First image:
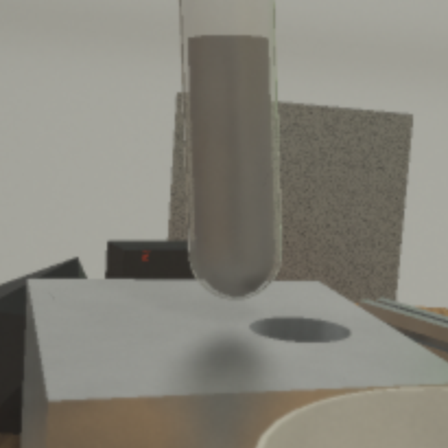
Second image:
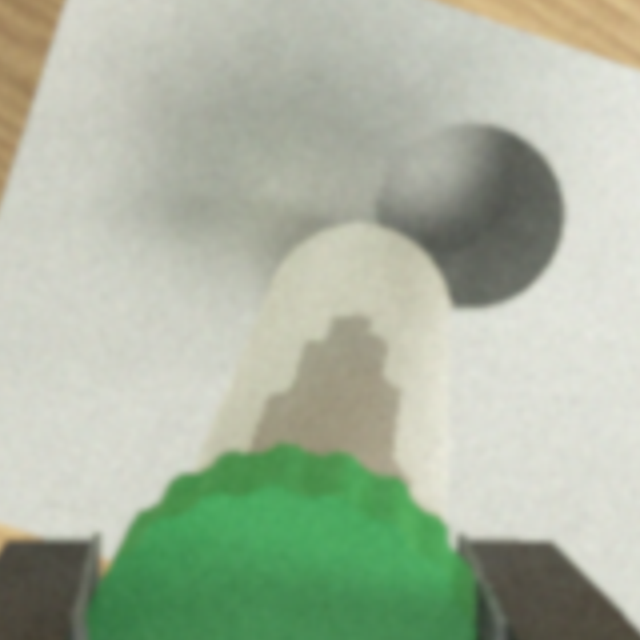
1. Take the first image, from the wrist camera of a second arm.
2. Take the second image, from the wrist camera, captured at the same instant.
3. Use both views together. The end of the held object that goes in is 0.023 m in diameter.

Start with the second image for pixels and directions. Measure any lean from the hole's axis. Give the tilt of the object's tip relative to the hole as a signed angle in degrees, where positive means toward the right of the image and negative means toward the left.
+6°

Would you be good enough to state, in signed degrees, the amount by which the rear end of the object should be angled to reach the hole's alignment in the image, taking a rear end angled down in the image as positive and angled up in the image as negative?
-3°

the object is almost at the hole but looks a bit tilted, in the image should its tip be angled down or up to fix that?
its tip should be angled down.

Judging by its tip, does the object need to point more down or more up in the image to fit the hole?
down

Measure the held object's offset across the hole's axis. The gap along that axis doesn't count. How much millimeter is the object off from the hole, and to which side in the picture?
14.4 mm to the left

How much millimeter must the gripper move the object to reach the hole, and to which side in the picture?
14.4 mm to the right

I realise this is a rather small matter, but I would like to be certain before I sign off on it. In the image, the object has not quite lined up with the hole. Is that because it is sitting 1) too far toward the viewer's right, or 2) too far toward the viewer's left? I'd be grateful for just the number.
2

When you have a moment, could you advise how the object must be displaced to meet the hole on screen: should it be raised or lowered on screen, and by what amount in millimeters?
Raised, 9.6 mm

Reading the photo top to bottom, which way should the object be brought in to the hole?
Toward the top
